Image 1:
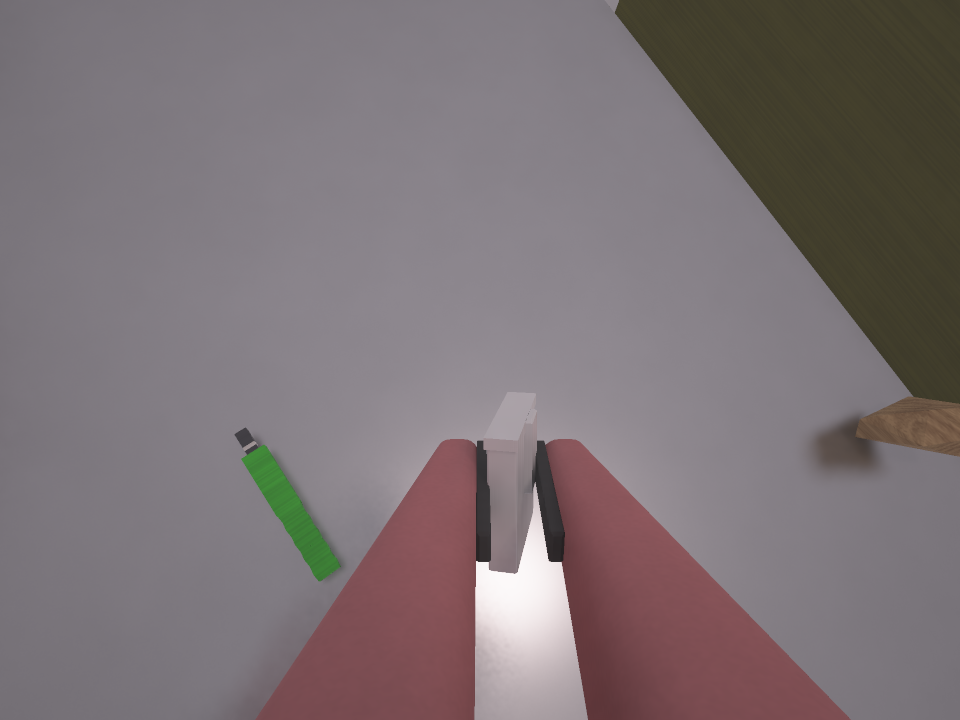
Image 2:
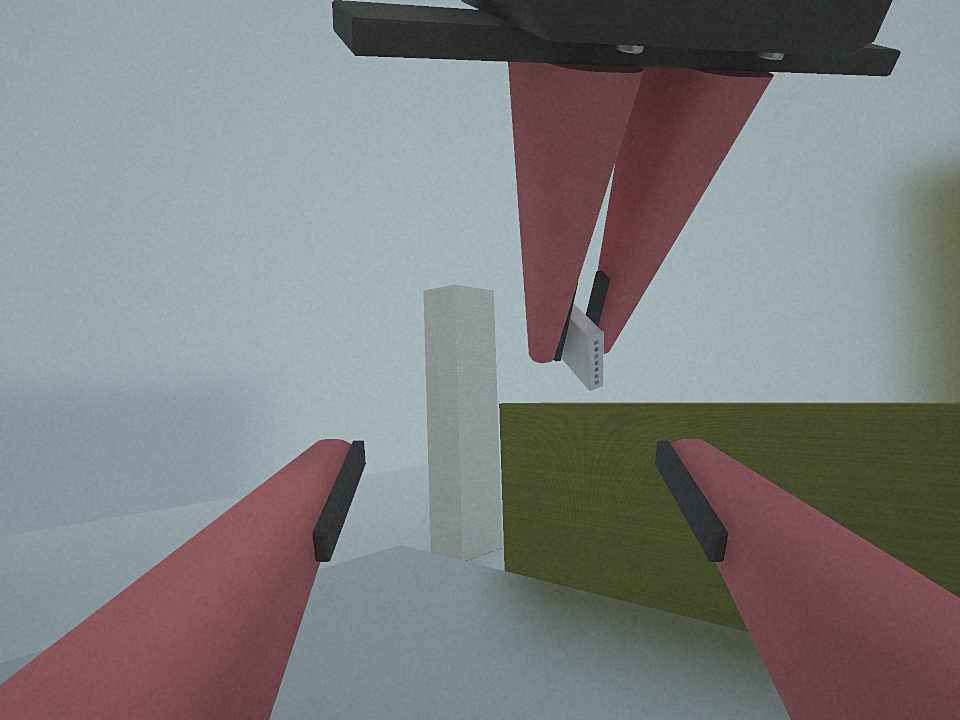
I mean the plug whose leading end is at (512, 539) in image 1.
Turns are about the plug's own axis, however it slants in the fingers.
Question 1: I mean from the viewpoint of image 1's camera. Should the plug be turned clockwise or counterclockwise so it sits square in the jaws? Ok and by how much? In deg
counterclockwise, 13°
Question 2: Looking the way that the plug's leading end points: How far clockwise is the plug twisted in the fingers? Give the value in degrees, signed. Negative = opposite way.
13
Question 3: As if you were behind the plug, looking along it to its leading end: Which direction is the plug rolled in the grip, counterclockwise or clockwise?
clockwise
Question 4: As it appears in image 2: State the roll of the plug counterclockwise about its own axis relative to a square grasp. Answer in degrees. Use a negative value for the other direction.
13
